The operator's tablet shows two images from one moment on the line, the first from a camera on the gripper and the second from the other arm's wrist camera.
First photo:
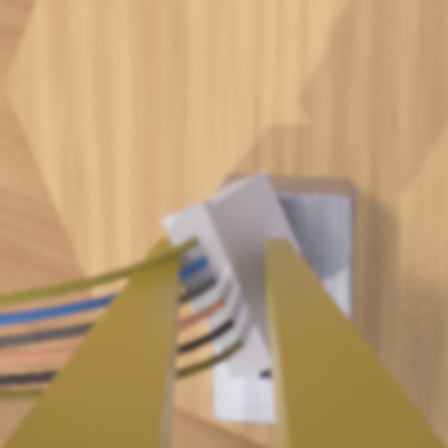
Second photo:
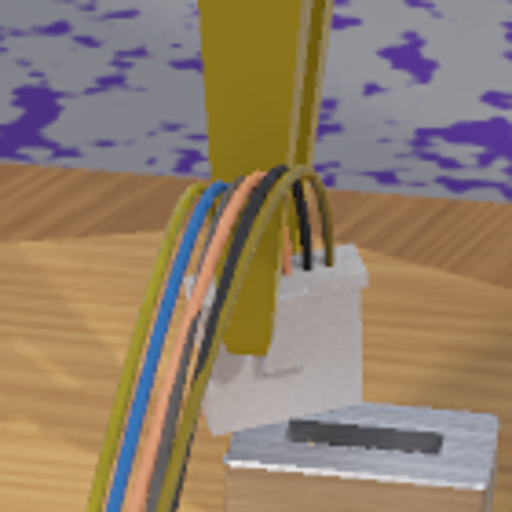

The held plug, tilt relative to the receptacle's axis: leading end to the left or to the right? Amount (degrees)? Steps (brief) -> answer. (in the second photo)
Leading end at (282, 408)
10 mm back along its center line: (279, 342)
If it were straight, that would be at (283, 331)
The difference has a component of 3.8 px to the left
At about 8.8 px/mm, that's 3.8 / 8.8 = 0.4 mm
Its rear end leans asin(0.4 / 10) = 2° that way, so its leading end points to the right
Answer: 2° right
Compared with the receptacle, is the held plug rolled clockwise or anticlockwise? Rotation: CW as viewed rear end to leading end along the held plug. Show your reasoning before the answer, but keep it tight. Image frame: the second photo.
Across its leading end, its midline runs from (207, 424) to (356, 392)
Matched to the receptacle, that would run from (206, 401) to (359, 414)
So it's rolled about 26° anticlockwise
Answer: anticlockwise
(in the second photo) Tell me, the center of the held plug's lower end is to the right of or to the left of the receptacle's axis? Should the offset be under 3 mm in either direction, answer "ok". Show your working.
Leading end at (282, 408), receptacle at (364, 437)
Gap along the axis ≈ 2.8 mm
Pushed straight in, it lands at (282, 429)
Its miss has a component of 81.7 px to the left
Scale that way ≈ 8.57 px/mm
Offset = 81.7 / 8.57 = 9.5 mm
Answer: left
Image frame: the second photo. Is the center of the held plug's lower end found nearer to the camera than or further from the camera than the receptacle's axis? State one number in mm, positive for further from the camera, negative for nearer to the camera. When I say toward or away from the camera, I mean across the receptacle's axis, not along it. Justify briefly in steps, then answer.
The second photo: leading end at (282, 408), receptacle at (364, 437)
The first photo: leading end at (277, 244), receptacle at (280, 311)
Let g be the gap along the axis, d the offset away from the second photo's camera, and s the offset to the right in the second photo
s ≈ -9.5 mm
In the second photo it looks 3.1 mm out along the axis: 0.87 g + 0.49 d + 0.01 s = 3.1
In the first photo it looks -2.9 mm across the axis (right is positive): 0.89 d + 0.45 s = -2.9
Solving: g = 2.8 mm, d = 1.5 mm
Answer: +1.5
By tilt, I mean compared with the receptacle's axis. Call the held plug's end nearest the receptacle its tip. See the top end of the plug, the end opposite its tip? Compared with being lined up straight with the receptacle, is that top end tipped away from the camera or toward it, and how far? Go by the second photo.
Toward the camera, 13 degrees.
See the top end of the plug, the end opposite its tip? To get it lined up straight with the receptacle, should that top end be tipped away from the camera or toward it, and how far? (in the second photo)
Away from the camera, 13 degrees.
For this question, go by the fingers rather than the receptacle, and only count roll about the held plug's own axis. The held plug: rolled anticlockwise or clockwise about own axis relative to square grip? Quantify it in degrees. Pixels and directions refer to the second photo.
25° anticlockwise
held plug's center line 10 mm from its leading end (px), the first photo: (248, 267)
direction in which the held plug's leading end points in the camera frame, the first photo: [0.37, -0.13, 0.92]
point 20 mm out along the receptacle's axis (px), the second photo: (368, 281)
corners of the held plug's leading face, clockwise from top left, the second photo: (202, 410), (350, 378), (363, 405), (213, 438)
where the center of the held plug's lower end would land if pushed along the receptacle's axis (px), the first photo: (280, 237)
